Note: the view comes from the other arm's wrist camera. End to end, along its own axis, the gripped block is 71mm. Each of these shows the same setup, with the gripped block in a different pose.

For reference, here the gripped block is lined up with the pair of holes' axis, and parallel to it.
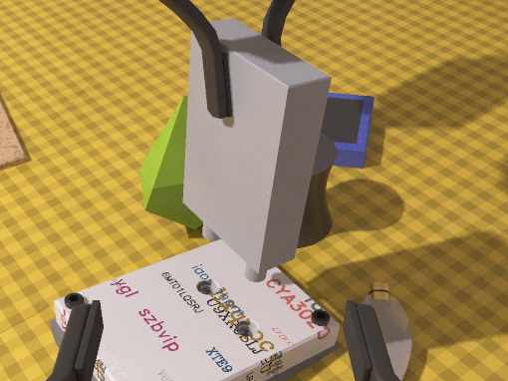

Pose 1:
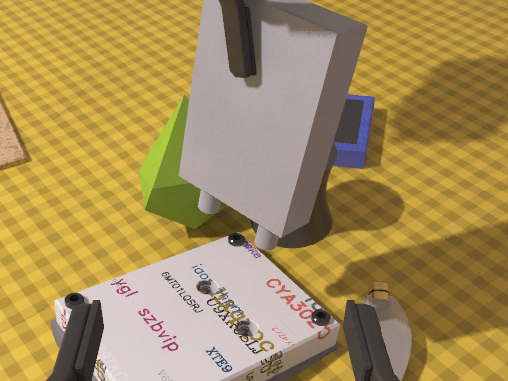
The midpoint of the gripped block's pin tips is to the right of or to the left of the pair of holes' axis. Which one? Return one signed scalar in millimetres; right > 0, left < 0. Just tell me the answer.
-0.1
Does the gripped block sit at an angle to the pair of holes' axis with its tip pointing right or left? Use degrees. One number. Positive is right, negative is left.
-4.5
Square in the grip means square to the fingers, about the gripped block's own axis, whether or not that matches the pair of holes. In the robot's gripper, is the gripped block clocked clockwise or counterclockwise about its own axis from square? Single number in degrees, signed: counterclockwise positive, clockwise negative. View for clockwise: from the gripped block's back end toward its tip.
-0.1
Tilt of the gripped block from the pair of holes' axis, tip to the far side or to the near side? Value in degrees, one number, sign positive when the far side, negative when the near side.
-3.8
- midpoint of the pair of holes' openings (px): [226, 306]

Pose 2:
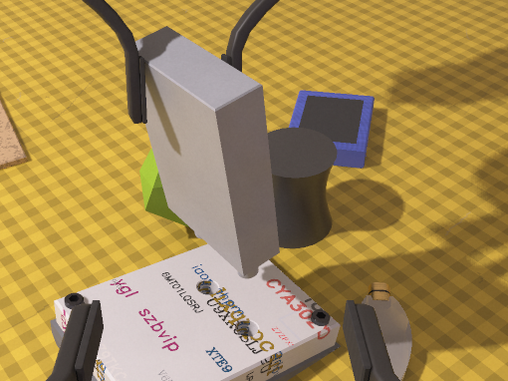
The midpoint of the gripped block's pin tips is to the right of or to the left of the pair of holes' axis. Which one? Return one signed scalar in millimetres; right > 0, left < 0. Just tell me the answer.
-2.6
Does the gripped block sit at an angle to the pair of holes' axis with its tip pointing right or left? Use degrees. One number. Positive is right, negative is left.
12.0
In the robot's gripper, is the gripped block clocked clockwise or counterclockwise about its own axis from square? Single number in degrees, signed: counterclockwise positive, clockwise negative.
23.4
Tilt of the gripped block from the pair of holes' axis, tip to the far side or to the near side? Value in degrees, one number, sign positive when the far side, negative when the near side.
8.9
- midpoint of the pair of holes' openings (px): [226, 306]

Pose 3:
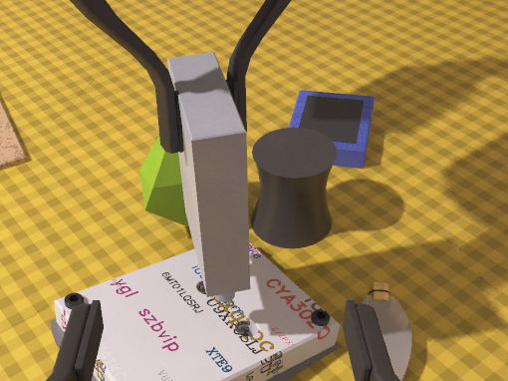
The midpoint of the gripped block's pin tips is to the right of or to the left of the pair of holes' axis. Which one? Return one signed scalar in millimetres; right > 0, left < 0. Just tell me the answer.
-4.8
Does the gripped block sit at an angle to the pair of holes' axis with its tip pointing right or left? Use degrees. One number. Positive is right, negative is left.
7.1
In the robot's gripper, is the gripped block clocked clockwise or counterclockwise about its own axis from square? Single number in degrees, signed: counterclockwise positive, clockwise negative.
-23.6
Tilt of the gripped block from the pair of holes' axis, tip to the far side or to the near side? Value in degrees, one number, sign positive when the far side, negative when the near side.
5.9
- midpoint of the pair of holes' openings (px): [226, 306]

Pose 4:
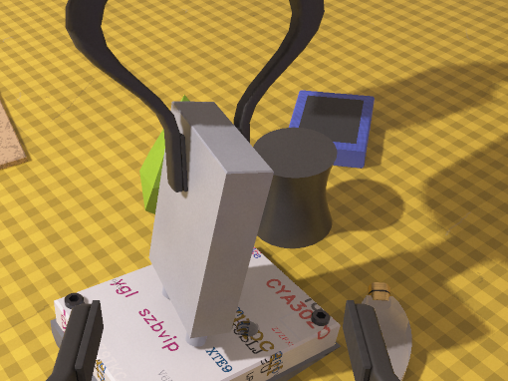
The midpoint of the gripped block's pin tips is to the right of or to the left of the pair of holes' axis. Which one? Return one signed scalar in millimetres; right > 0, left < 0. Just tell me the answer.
-15.6
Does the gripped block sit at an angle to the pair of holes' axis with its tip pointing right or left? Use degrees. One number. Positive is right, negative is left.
-6.0
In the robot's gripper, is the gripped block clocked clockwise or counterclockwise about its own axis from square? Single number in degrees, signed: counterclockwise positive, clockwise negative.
0.1
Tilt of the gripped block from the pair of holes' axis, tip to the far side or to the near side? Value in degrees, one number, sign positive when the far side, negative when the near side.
-3.9
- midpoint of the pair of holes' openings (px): [226, 306]

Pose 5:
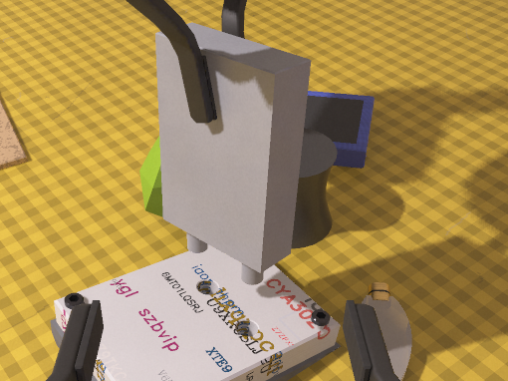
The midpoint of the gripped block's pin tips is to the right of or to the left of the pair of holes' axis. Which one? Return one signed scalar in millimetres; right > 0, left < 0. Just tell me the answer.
-2.8
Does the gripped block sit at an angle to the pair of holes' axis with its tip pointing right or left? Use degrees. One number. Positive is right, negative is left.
3.9
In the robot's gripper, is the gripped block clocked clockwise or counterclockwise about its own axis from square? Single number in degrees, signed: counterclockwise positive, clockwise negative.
-11.8
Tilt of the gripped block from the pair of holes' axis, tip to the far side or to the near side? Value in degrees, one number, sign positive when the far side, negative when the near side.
-3.8
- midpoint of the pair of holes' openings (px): [226, 306]
